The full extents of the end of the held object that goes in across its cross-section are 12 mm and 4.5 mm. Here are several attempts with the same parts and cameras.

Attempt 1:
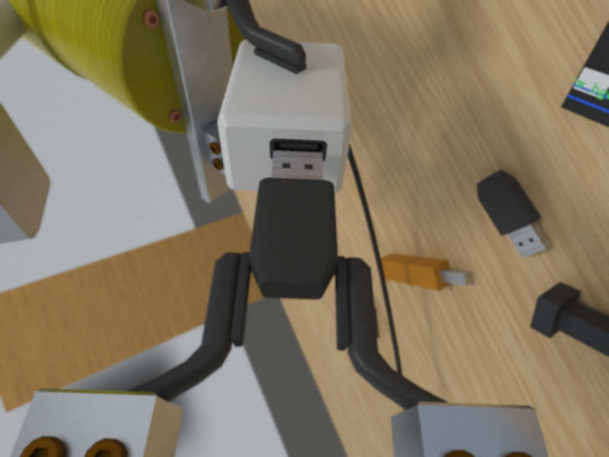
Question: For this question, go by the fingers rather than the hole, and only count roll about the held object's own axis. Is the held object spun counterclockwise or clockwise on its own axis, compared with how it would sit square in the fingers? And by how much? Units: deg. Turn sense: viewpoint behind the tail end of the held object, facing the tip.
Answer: 0 degrees
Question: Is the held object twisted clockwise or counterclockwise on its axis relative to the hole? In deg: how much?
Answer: 0 degrees
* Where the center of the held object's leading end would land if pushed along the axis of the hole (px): (298, 150)

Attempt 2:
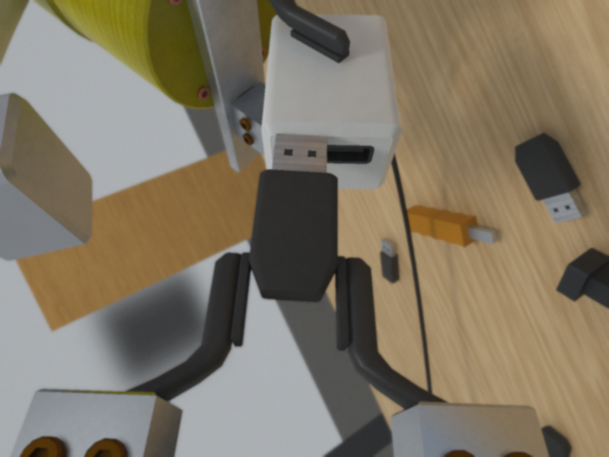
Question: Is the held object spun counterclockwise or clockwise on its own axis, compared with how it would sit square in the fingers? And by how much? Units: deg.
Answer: 0 degrees
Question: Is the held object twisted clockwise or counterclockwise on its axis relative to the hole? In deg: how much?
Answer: 2 degrees clockwise
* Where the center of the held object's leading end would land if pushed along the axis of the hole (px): (301, 139)

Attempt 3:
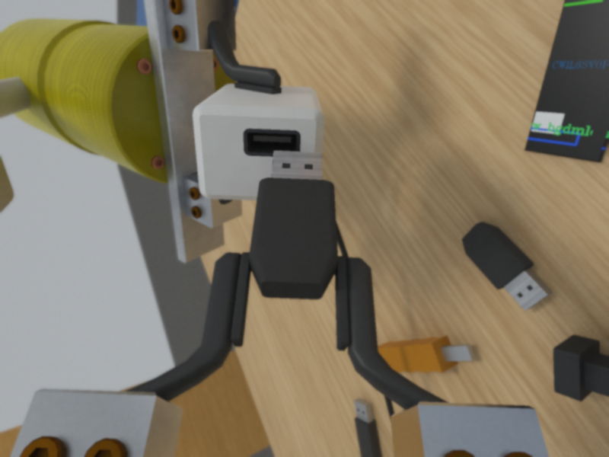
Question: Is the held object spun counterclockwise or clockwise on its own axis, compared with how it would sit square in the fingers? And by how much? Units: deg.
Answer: 0 degrees
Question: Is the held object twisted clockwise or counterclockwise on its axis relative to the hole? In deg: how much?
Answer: 0 degrees
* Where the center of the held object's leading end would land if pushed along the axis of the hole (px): (297, 154)

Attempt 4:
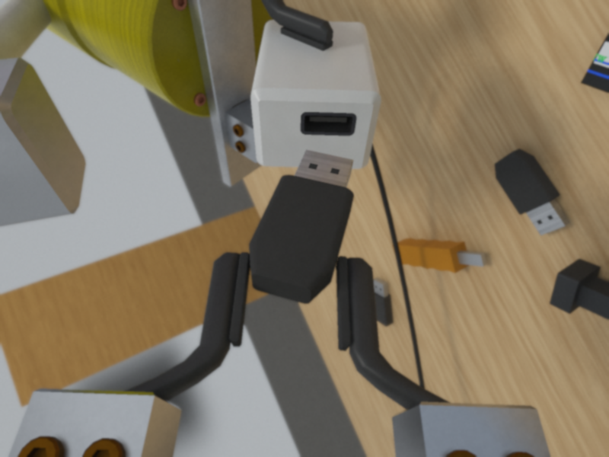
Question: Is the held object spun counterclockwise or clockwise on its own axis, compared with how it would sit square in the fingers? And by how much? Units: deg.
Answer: 0 degrees
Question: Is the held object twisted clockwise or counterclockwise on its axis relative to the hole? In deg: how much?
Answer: 1 degree clockwise
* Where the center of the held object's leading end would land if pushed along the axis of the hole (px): (327, 132)

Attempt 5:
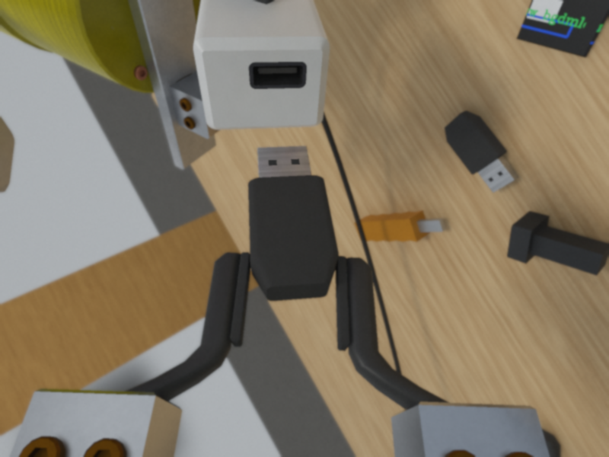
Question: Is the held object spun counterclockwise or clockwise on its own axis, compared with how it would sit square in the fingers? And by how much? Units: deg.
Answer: 0 degrees
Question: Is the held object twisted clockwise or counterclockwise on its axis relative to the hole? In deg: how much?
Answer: 0 degrees
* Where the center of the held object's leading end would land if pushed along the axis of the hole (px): (277, 113)

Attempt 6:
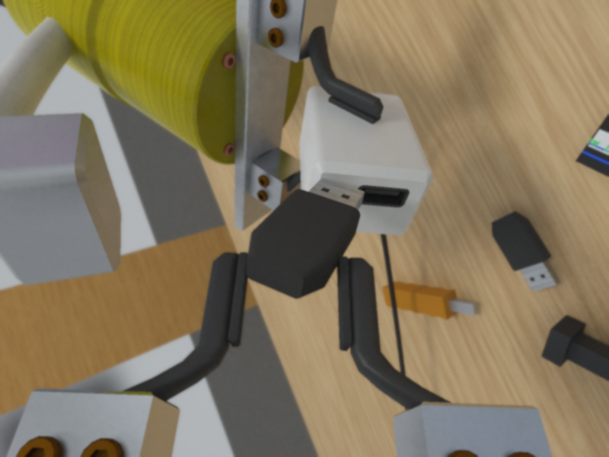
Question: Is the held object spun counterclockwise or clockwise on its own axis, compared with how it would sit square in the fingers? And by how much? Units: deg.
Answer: 5 degrees clockwise
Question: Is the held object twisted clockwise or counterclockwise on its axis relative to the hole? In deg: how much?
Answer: 3 degrees counterclockwise
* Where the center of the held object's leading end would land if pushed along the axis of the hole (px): (340, 184)

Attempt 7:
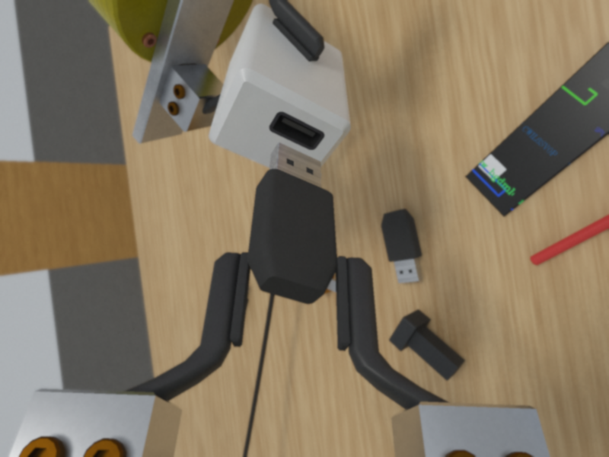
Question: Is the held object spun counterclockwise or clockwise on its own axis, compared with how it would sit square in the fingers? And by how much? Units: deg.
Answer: 27 degrees clockwise
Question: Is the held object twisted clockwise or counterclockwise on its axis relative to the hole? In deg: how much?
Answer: 0 degrees
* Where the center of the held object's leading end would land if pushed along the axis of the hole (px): (296, 131)

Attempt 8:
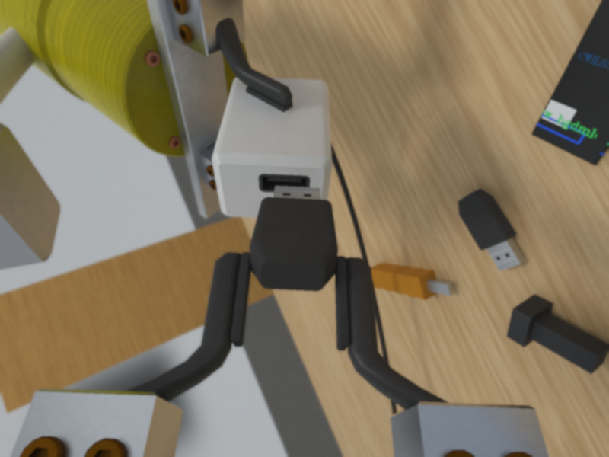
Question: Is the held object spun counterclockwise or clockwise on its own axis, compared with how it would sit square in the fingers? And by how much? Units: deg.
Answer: 0 degrees
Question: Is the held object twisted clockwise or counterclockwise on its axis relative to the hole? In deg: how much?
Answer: 0 degrees
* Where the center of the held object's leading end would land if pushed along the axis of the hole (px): (297, 179)
